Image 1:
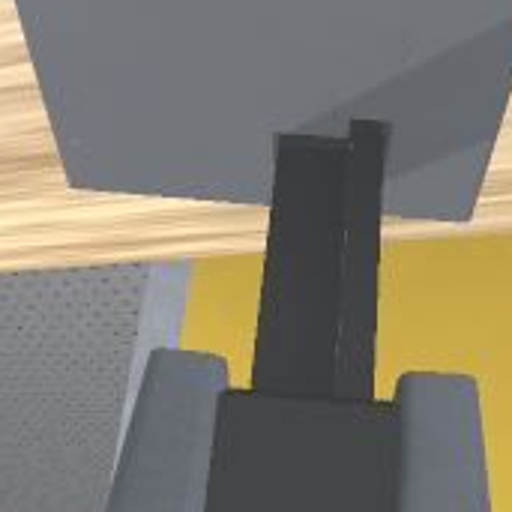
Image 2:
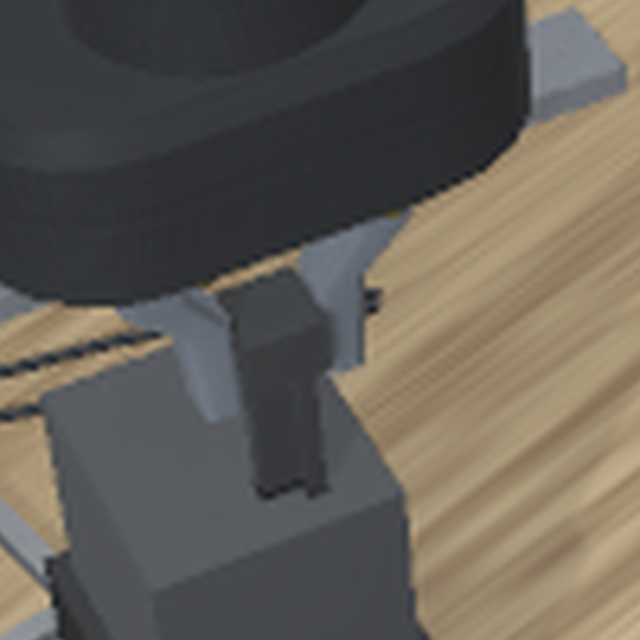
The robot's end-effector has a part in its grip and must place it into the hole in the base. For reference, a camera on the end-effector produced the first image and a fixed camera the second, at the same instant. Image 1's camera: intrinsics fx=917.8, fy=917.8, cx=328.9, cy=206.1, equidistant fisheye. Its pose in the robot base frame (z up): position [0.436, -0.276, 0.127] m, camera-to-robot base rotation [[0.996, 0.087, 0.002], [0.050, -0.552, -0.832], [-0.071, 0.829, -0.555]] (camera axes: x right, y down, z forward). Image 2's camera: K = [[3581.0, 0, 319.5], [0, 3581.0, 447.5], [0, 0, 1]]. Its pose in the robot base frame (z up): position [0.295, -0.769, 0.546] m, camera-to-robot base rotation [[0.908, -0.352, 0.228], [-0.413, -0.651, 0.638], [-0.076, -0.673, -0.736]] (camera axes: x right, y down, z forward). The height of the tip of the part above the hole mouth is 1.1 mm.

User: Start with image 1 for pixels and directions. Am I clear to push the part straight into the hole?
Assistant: Yes. It's lined up and straight, so guide it straight in.
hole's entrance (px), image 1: (330, 153)
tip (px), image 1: (328, 161)
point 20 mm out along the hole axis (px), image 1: (315, 315)
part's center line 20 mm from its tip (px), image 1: (315, 325)
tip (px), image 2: (286, 475)
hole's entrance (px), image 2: (287, 479)
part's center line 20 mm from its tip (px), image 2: (277, 399)
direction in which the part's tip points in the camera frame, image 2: [0.07, 0.68, 0.73]
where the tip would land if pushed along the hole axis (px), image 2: (286, 479)
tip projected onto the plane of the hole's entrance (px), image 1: (329, 152)
